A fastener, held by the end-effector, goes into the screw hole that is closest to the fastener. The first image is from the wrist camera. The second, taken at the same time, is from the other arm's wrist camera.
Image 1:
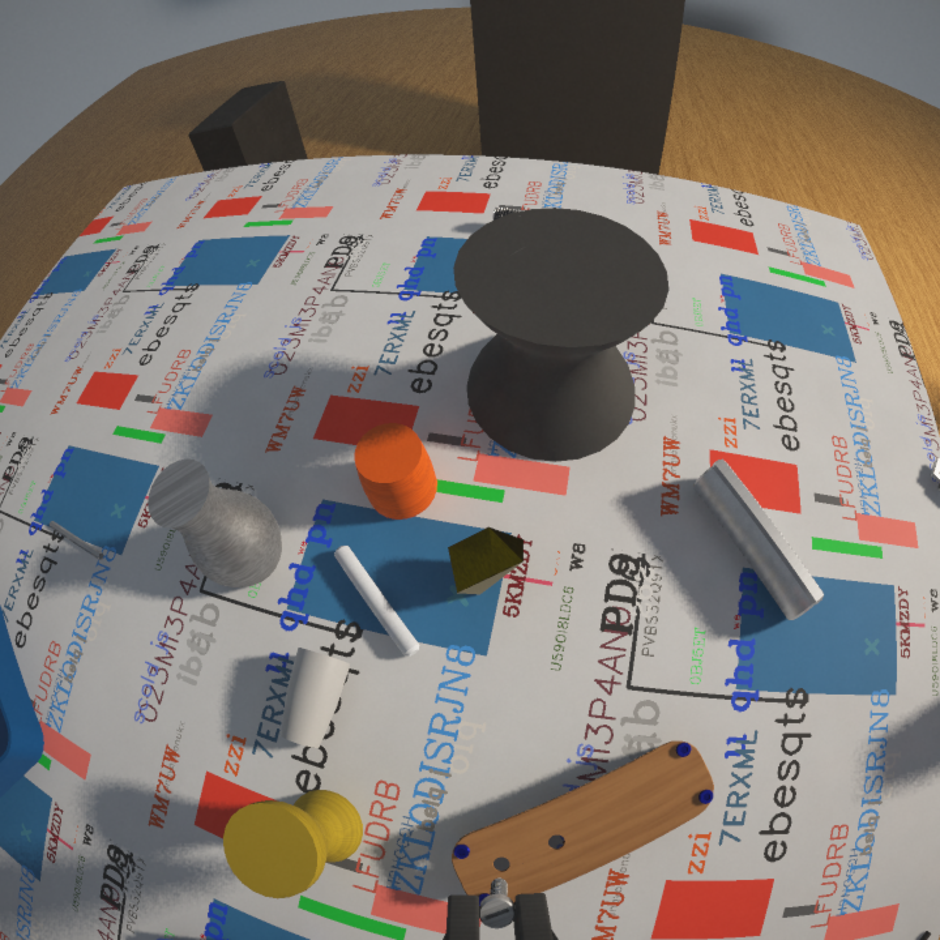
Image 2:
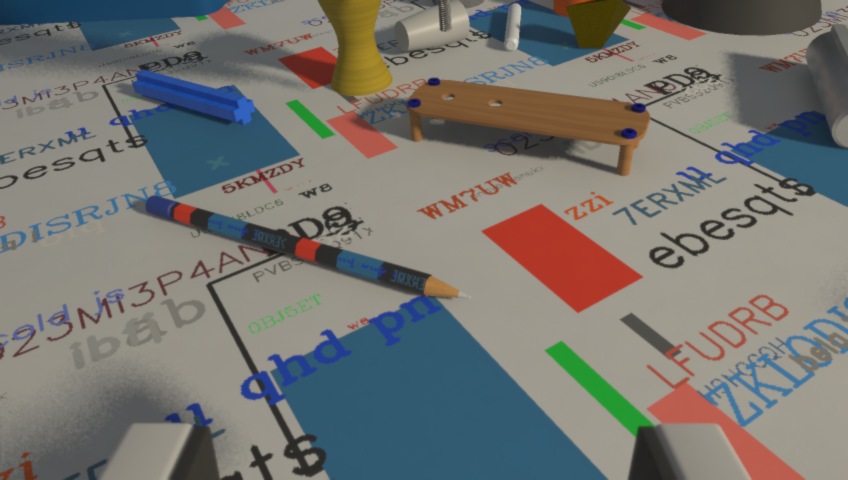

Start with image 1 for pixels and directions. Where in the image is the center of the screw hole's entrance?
[501, 864]
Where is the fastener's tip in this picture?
[499, 884]
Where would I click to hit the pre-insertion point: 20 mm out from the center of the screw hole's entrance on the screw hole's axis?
[500, 879]
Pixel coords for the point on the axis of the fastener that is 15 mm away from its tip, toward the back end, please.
[497, 899]
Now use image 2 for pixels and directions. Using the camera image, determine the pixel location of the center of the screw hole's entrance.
[448, 96]
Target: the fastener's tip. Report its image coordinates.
[445, 29]
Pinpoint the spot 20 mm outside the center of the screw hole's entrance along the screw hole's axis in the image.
[446, 51]
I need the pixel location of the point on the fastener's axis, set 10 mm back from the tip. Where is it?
[444, 4]
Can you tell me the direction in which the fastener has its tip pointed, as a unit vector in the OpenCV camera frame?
[0.07, 0.77, 0.63]
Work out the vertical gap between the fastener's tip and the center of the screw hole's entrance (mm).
28.7
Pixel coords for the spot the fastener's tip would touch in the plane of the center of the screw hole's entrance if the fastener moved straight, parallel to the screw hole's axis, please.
[448, 95]
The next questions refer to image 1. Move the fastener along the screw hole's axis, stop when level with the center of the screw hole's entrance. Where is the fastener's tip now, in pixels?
[500, 862]
